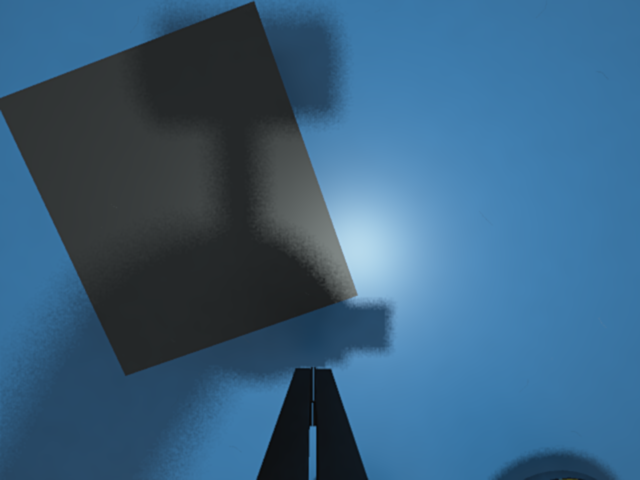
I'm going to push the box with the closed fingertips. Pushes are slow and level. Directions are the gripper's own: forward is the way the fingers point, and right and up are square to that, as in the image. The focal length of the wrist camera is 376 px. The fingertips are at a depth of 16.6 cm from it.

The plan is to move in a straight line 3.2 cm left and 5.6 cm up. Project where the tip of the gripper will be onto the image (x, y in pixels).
(237, 254)

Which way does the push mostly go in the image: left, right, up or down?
up

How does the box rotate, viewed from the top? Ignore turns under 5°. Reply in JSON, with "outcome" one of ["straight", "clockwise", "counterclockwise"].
{"outcome": "straight"}
